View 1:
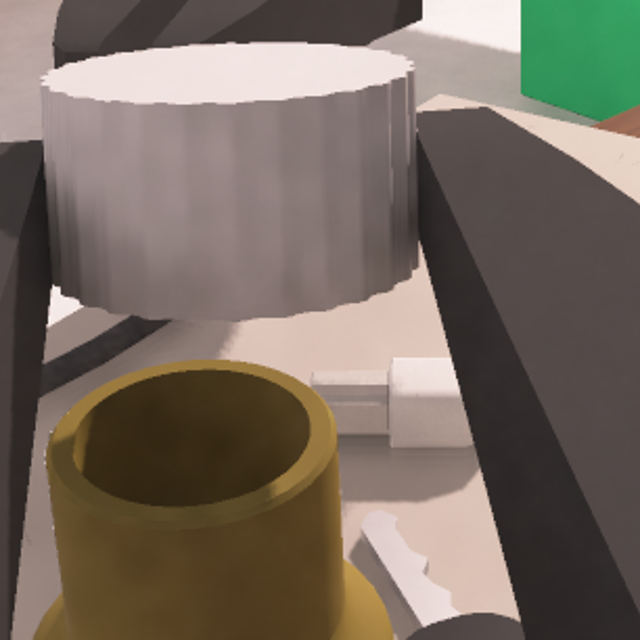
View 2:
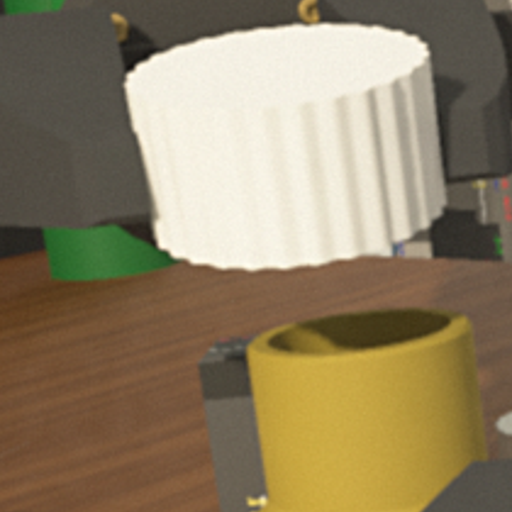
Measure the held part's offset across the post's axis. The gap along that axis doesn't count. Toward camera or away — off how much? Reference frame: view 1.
3.4 mm away from the camera.

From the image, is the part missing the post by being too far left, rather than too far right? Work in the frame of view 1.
No

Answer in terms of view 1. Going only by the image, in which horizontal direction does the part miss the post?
Rightward

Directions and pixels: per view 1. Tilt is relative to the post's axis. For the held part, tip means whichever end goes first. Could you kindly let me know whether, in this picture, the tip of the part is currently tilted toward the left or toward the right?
The tip is tilted toward the left.

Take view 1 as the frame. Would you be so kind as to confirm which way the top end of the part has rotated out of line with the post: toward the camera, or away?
Away

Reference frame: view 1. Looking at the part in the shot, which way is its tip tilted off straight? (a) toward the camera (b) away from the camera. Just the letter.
a

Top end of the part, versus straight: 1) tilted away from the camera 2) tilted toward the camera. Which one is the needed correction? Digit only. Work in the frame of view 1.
2
